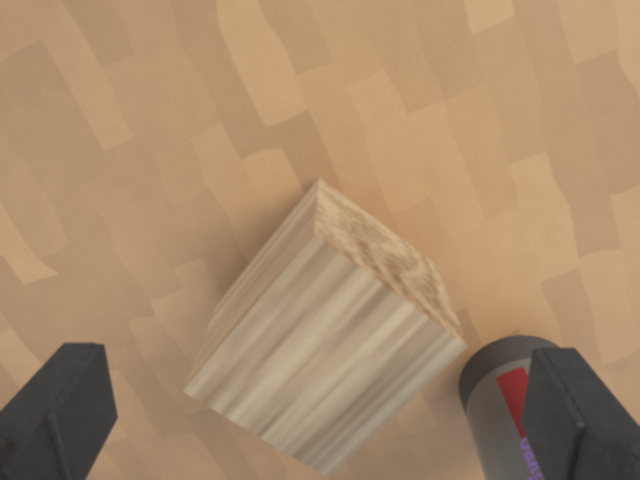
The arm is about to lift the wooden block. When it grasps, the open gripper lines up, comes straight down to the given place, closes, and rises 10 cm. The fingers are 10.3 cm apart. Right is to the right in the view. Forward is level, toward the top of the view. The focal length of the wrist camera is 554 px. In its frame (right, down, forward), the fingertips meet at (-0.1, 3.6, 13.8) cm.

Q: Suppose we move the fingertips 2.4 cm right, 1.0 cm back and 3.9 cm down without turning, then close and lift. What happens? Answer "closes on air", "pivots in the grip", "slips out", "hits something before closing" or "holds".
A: hits something before closing
